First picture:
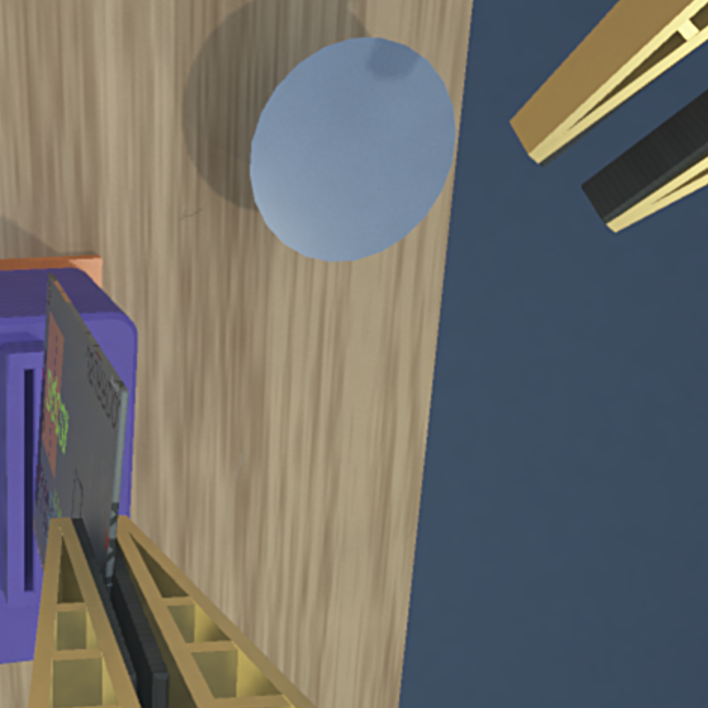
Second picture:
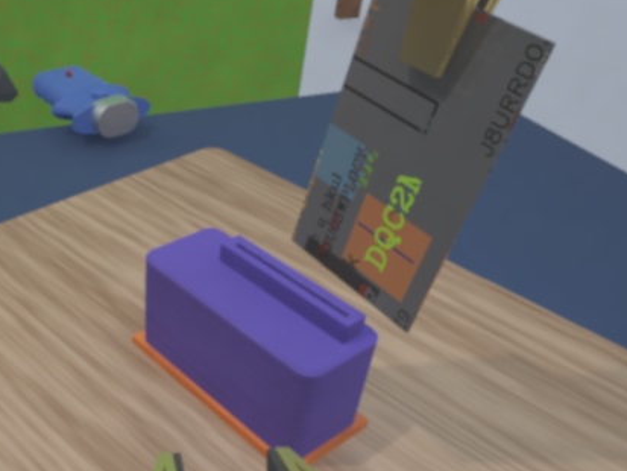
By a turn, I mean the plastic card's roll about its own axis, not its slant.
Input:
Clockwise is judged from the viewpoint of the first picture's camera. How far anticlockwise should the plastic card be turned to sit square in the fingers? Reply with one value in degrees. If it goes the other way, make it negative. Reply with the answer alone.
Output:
+4

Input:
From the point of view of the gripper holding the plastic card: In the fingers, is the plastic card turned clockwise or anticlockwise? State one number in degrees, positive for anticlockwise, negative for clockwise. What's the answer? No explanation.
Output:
-4
